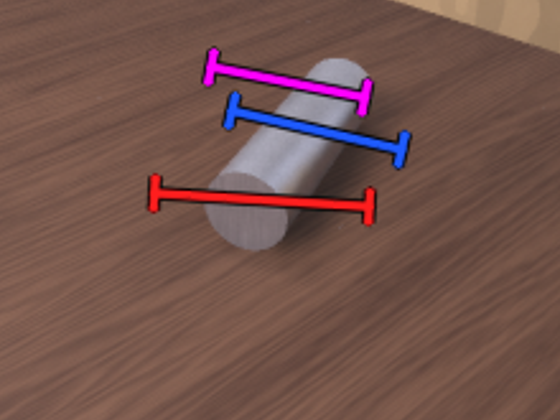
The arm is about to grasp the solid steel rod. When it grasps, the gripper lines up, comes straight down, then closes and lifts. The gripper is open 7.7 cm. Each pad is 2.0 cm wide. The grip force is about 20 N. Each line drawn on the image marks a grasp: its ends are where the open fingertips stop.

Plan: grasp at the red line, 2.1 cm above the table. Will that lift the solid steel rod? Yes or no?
No
